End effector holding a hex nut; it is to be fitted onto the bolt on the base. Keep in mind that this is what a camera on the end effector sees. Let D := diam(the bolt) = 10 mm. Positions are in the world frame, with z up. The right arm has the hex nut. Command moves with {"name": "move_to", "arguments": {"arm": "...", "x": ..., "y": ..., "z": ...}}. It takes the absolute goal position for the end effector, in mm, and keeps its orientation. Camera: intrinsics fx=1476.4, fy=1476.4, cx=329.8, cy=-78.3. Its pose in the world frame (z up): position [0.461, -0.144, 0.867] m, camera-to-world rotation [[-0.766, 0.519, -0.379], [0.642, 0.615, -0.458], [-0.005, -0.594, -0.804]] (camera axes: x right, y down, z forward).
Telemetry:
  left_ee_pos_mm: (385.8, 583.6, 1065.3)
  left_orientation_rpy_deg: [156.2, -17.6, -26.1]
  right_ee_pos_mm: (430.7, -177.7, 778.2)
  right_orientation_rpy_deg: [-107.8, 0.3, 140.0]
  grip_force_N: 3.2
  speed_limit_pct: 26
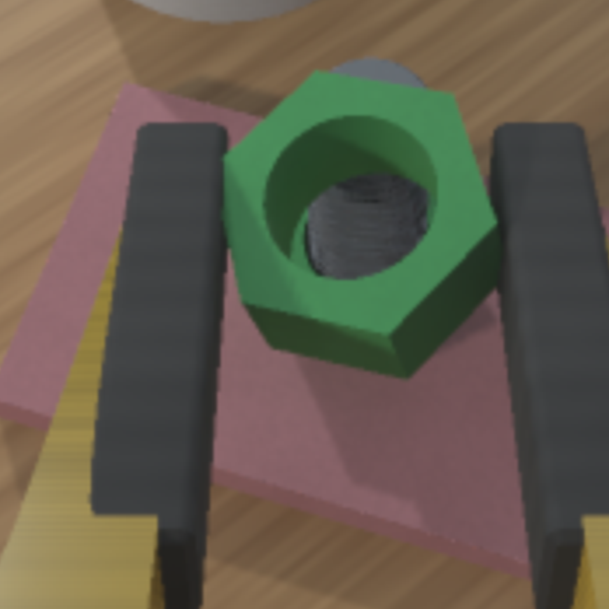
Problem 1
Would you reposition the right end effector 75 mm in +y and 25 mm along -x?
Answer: {"name": "move_to", "arguments": {"arm": "right", "x": 405.7, "y": -102.7, "z": 778.2}}
